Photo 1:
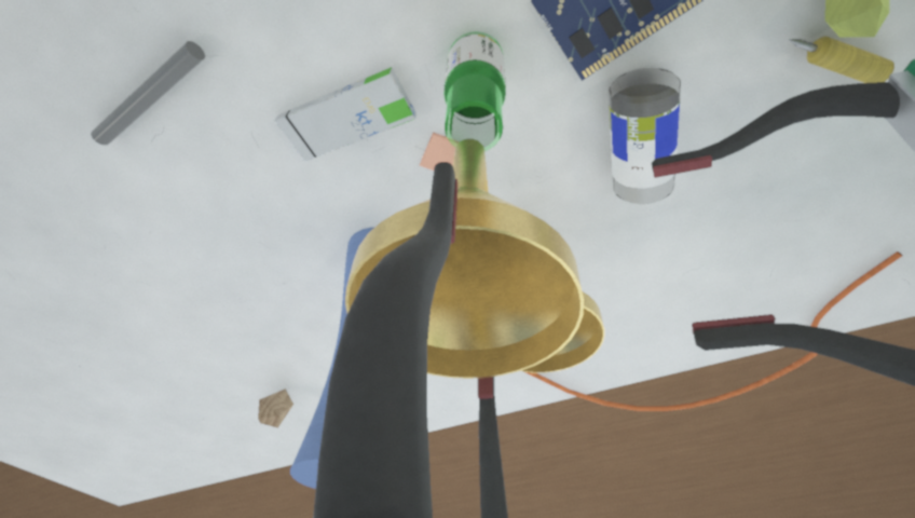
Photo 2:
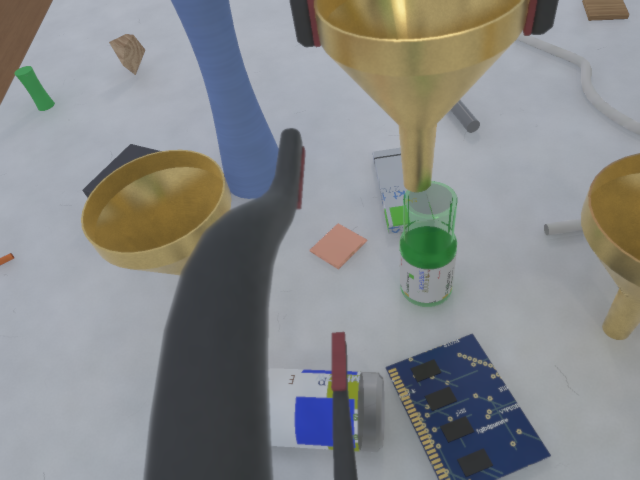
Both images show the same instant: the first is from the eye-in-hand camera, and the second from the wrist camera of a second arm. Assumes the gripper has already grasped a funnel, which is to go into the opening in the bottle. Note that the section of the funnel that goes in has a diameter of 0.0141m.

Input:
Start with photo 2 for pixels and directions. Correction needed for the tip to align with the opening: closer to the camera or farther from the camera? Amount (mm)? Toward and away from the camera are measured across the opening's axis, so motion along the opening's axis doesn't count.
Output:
Closer, 2.3 mm
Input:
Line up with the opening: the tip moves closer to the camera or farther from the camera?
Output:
Closer
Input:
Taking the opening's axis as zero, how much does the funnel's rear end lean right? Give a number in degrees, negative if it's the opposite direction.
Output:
-1
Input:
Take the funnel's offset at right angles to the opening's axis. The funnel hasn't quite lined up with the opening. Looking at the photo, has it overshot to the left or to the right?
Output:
It has overshot to the left.
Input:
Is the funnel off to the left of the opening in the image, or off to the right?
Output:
It's off to the left.
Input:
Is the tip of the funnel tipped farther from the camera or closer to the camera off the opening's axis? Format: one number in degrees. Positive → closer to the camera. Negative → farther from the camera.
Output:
0
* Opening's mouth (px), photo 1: (473, 128)
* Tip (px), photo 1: (469, 151)
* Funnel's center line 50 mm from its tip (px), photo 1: (466, 242)
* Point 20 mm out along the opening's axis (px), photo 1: (472, 157)
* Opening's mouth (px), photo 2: (430, 198)
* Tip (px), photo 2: (417, 182)
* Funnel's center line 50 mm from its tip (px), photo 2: (417, 74)
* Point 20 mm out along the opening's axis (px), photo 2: (431, 162)
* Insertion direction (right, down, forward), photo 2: [0.14, 0.64, 0.75]
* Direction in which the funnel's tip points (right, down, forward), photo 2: [0.15, 0.64, 0.75]
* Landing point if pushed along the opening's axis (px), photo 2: (417, 194)
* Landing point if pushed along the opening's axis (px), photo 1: (470, 142)
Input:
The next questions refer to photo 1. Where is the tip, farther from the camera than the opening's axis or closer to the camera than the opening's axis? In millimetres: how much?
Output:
Farther, 5.8 mm
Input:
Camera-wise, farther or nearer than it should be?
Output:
Farther
